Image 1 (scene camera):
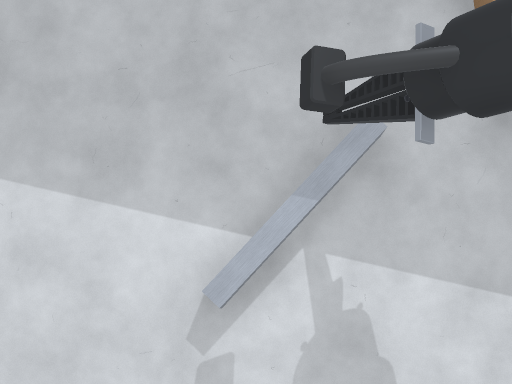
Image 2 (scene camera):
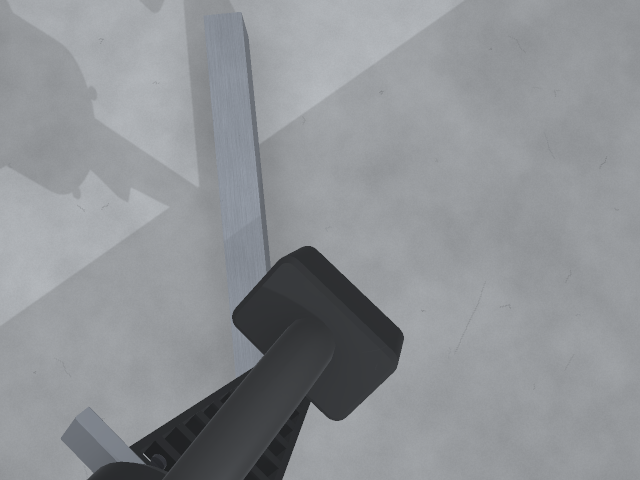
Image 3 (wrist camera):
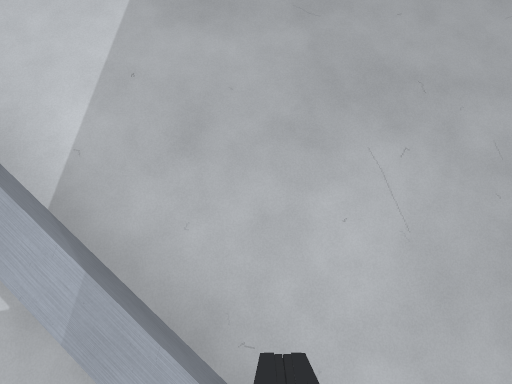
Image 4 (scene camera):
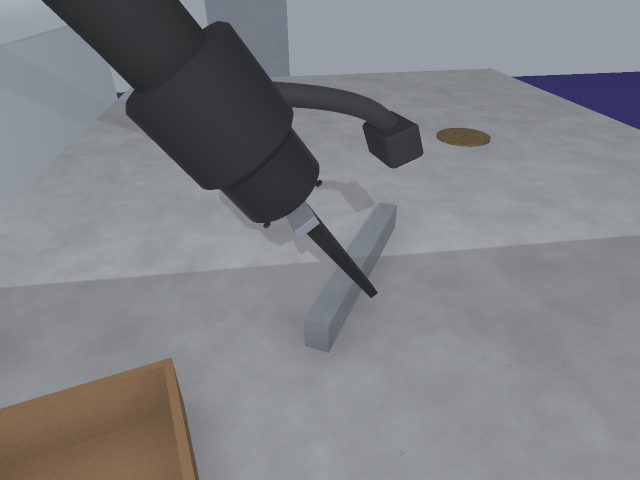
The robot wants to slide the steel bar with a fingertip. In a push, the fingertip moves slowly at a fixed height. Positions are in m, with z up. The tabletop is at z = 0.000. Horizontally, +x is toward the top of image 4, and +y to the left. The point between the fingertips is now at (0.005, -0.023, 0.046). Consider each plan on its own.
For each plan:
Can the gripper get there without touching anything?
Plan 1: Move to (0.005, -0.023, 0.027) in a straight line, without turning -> Yes.
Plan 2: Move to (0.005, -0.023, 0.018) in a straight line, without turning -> Yes.
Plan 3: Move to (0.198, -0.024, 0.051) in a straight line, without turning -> Yes.
